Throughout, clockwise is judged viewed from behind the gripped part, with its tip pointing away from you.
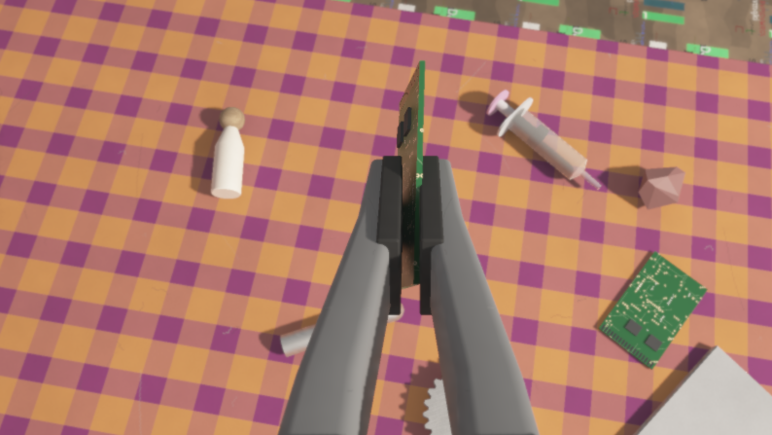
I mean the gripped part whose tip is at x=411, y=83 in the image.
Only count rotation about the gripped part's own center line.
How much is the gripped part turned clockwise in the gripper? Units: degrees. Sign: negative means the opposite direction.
9.9

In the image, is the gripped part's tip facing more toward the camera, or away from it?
Away

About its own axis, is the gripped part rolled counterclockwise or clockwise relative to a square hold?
Clockwise
